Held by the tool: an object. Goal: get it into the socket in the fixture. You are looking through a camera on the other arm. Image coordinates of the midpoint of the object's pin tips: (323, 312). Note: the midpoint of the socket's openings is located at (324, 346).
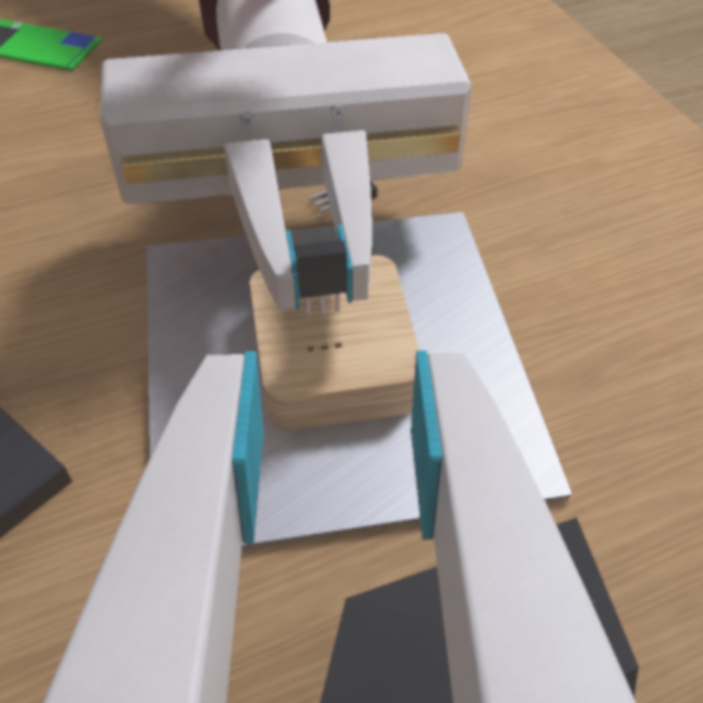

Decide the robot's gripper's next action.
It's lined up and straight, so slide it straight in.

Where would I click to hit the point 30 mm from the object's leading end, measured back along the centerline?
(320, 248)

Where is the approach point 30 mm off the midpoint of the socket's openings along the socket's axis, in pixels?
(322, 289)

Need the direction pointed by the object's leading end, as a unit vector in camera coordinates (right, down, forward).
[-0.02, 0.62, 0.78]

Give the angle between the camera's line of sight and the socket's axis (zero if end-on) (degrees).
41 degrees

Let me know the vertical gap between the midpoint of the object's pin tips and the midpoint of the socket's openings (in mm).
18.5 mm

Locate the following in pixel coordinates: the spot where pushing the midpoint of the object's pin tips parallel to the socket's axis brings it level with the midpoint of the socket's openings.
(324, 347)

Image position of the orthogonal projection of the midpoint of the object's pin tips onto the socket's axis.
(323, 312)
